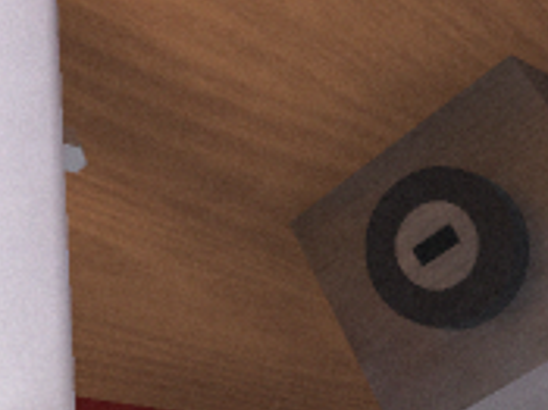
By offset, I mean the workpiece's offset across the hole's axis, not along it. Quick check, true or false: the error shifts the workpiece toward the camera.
False

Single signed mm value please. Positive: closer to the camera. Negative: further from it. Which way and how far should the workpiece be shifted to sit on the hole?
9.7

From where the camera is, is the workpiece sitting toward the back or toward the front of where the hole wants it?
back
